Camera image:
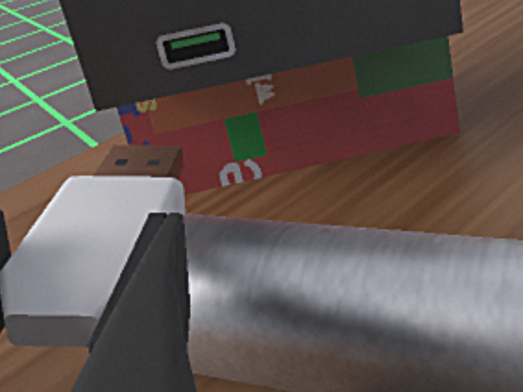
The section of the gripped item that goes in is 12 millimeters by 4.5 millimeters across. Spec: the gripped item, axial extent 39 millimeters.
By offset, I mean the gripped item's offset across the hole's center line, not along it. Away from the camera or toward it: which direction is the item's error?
Away from the camera.
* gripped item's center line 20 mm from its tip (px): (109, 228)
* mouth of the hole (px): (196, 46)
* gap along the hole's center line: 21 mm
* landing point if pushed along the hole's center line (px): (162, 104)
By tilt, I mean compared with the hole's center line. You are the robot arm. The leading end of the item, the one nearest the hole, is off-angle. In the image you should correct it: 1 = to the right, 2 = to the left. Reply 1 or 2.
2
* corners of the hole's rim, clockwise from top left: (161, 41), (224, 28), (230, 51), (168, 64)
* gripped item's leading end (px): (148, 156)
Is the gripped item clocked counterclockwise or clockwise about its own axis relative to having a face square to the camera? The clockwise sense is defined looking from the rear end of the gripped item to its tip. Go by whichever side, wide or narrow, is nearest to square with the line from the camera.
counterclockwise
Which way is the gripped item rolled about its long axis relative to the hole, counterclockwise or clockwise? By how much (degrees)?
10° clockwise
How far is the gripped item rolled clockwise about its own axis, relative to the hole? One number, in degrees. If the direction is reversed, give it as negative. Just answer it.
10
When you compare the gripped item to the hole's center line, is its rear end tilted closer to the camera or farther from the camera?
farther
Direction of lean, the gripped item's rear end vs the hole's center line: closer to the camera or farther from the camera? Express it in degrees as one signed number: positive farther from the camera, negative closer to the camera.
3
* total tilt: 9°
